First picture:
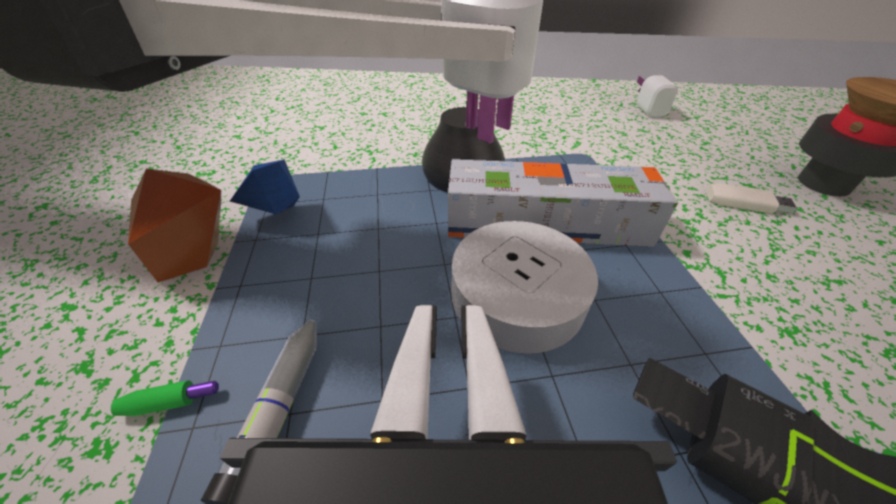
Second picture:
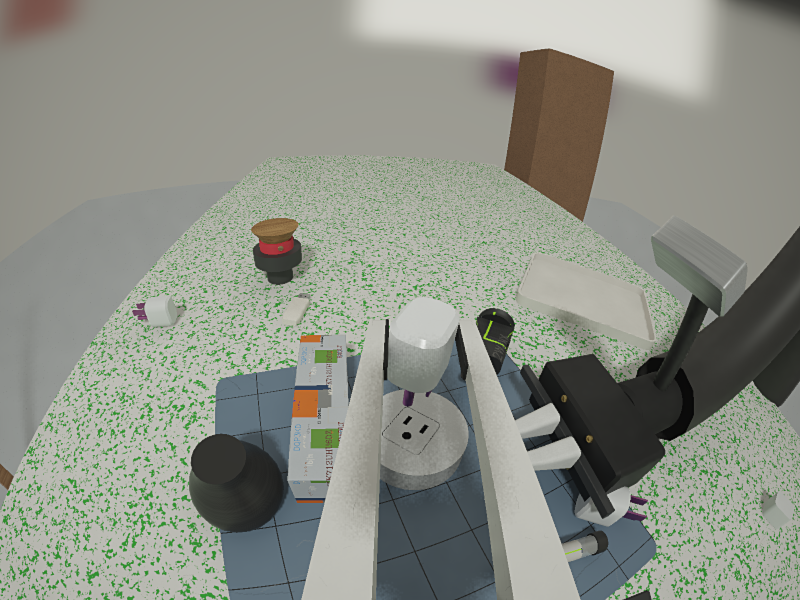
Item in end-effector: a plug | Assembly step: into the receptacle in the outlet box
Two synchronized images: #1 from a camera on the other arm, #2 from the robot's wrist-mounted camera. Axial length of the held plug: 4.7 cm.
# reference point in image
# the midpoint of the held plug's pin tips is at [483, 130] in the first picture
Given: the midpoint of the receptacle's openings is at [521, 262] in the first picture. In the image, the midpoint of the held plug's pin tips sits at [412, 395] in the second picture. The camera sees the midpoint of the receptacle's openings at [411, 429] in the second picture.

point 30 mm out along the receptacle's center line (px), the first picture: [531, 215]
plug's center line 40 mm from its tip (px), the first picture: [490, 14]
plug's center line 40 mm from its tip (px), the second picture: [424, 330]
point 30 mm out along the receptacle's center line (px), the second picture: [416, 401]
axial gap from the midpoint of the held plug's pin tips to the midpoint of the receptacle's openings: 65 mm
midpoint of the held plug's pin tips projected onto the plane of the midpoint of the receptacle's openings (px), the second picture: [402, 461]
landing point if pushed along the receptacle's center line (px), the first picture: [474, 247]

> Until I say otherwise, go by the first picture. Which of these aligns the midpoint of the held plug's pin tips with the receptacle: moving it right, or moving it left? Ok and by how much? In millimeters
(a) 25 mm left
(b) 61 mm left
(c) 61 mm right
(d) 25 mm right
d

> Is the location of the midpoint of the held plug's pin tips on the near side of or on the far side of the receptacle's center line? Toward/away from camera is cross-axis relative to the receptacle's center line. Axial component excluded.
far side

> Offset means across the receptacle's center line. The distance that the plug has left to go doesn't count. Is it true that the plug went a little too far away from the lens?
Yes

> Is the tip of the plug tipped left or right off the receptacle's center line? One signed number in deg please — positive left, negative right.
-0.8

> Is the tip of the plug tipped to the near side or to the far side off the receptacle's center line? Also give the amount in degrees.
far side, 1.5°

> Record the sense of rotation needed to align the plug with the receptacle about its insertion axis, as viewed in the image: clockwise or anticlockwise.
clockwise
